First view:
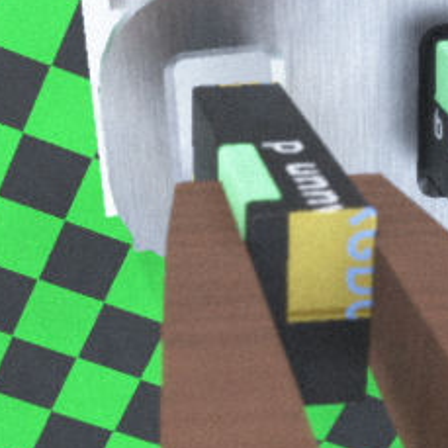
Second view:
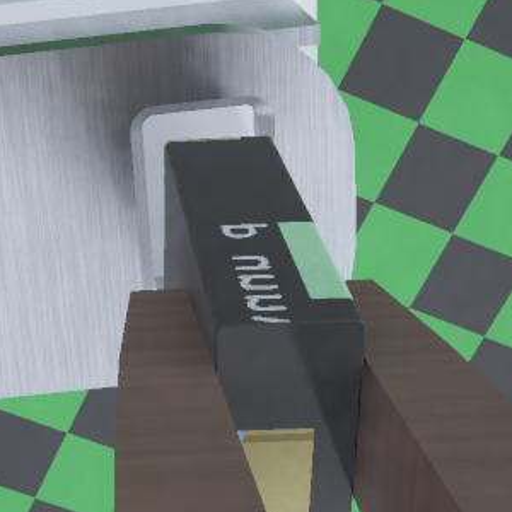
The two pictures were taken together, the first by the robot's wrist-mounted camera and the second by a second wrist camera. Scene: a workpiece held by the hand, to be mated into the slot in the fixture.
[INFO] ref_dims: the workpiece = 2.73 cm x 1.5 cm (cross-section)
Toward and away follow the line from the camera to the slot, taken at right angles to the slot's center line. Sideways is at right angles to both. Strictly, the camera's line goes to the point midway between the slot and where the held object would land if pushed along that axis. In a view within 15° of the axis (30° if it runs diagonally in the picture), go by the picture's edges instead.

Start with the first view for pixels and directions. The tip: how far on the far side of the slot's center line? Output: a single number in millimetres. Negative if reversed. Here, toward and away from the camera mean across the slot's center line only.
0.5
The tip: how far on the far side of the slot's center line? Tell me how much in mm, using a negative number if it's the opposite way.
0.5
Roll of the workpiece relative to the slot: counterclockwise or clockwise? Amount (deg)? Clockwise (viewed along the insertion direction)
4° clockwise
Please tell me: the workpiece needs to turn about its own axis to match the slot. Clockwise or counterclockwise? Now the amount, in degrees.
4° counterclockwise
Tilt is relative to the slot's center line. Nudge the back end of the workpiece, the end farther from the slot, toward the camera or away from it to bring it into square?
Away from it
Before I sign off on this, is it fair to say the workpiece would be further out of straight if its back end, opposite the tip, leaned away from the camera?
No
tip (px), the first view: (235, 159)
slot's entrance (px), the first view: (228, 136)
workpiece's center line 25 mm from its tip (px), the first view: (266, 221)
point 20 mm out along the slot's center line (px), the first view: (246, 185)
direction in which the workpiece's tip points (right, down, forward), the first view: [-0.04, -0.33, 0.94]
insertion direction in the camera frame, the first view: [-0.02, -0.37, 0.93]
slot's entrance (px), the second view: (206, 207)
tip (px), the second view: (216, 226)
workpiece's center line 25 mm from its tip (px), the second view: (244, 312)
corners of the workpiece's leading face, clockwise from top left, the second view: (164, 139), (272, 135), (265, 308), (163, 312)
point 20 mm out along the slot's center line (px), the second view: (230, 262)
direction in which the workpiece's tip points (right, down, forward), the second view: [0.01, -0.41, 0.91]
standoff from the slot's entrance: 8.7 mm
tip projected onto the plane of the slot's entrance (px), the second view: (206, 204)
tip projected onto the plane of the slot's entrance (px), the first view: (228, 139)
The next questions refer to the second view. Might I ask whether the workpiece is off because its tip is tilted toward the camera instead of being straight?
Yes
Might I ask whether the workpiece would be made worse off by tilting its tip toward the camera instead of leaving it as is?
Yes
